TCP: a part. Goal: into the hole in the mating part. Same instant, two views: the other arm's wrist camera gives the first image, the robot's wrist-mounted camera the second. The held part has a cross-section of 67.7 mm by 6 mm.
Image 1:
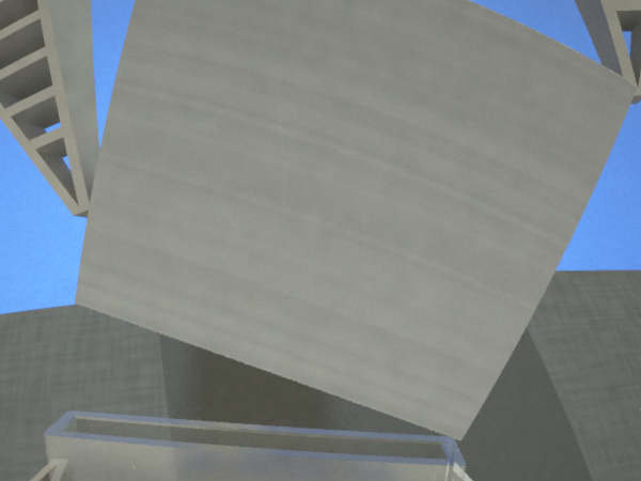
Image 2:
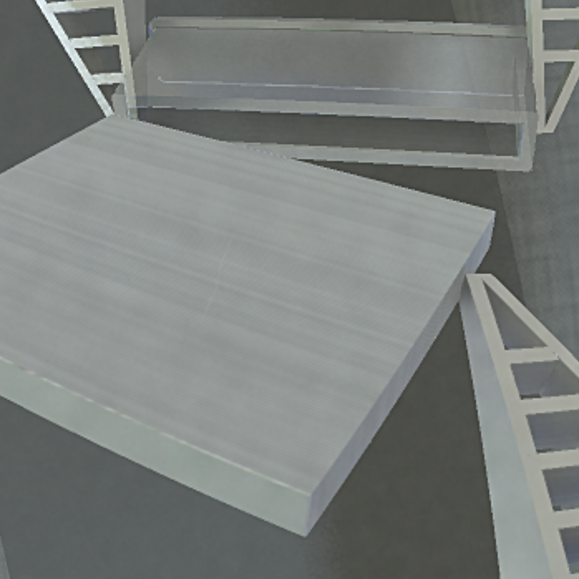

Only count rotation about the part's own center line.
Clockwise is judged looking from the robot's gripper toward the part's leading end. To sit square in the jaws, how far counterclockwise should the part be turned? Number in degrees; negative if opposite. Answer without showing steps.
1.1
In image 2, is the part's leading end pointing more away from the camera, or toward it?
Away
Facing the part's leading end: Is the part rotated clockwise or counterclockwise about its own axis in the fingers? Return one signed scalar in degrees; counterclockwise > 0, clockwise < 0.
1.1
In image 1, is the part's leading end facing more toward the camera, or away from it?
Away
